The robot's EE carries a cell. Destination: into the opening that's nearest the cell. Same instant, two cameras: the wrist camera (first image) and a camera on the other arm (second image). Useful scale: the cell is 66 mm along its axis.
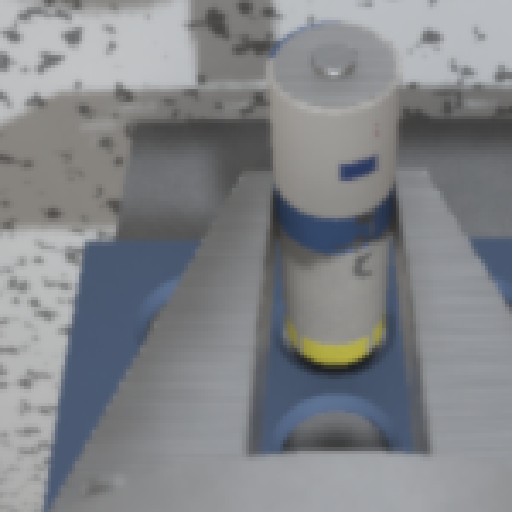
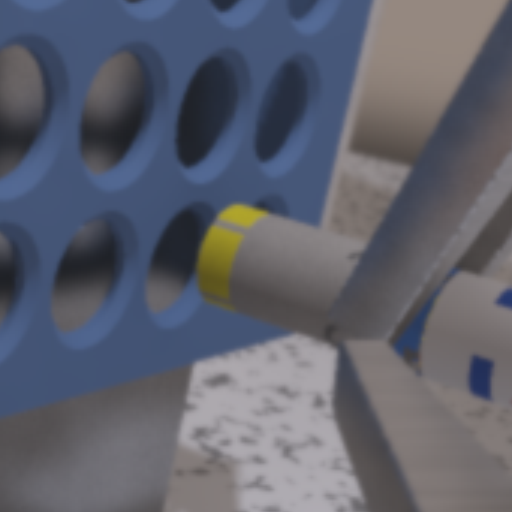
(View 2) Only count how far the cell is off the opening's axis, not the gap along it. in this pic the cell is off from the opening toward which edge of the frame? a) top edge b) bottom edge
a
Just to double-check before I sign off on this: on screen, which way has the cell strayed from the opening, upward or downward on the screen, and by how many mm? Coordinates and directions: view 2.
Upward, 4.3 mm
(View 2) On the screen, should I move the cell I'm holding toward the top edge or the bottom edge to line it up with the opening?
bottom
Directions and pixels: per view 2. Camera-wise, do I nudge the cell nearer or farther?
farther
